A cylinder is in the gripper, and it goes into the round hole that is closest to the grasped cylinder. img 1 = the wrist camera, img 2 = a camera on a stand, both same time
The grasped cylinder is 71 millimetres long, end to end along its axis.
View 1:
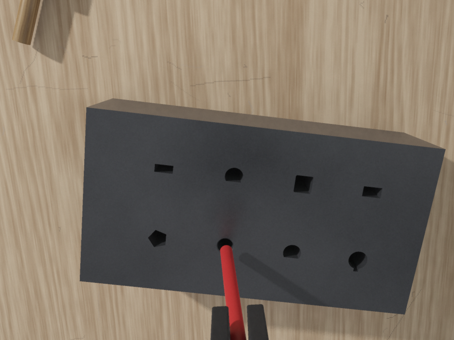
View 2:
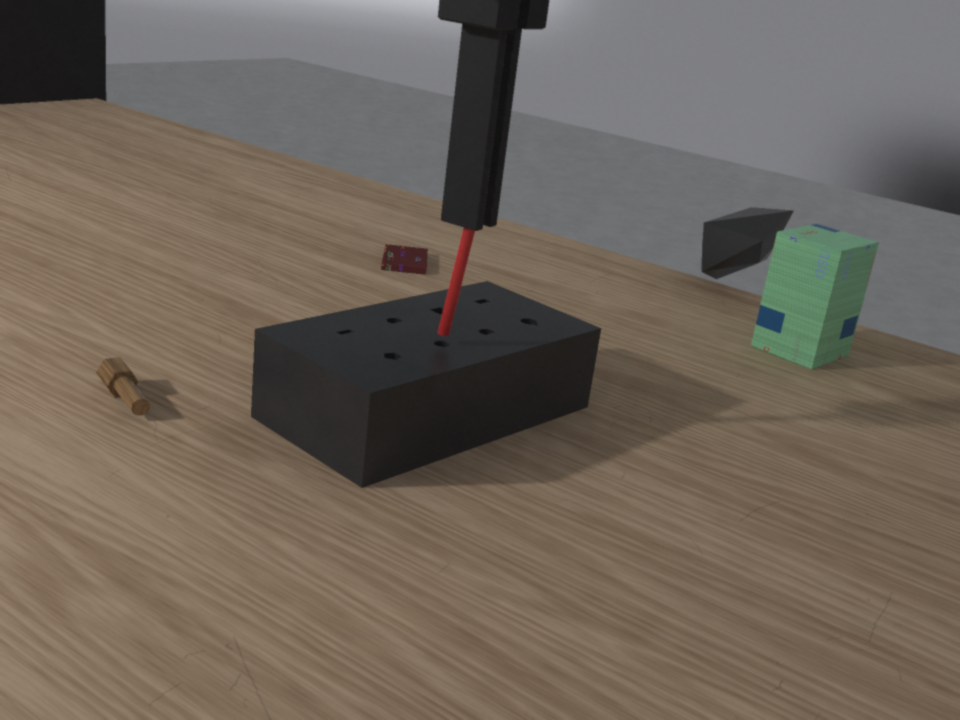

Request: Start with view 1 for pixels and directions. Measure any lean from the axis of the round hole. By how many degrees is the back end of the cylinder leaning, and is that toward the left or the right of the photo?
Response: 4°, toward the right.
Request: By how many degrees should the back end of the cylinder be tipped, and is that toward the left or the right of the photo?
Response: 4°, toward the left.
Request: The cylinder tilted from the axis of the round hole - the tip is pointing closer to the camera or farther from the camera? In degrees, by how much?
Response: 6° closer
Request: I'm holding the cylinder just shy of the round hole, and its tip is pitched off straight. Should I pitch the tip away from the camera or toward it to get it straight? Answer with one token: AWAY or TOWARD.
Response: AWAY
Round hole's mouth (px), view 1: (225, 246)
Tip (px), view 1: (226, 250)
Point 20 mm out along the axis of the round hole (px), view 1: (225, 266)
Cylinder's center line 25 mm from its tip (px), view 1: (230, 284)
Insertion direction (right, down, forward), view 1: [-0.01, -0.25, 0.97]
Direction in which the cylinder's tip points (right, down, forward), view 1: [-0.07, -0.34, 0.94]
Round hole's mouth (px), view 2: (441, 343)
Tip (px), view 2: (443, 333)
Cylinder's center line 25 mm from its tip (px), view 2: (455, 283)
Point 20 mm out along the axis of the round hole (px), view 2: (446, 302)
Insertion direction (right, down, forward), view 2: [-0.12, 0.92, 0.37]
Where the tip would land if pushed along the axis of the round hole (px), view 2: (442, 343)
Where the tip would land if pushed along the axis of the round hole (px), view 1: (226, 246)
